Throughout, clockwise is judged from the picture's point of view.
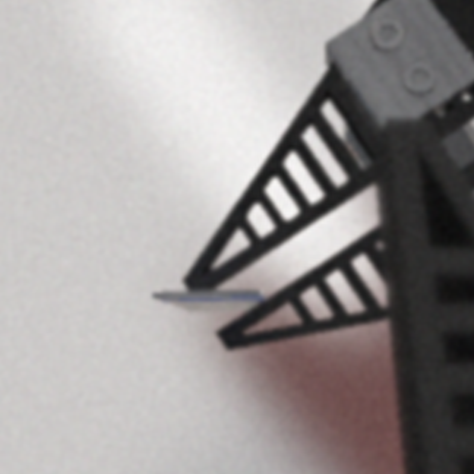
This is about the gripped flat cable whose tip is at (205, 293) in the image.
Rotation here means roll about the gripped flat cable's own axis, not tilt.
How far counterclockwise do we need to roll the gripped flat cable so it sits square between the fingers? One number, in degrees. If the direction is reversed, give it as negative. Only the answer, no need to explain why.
32
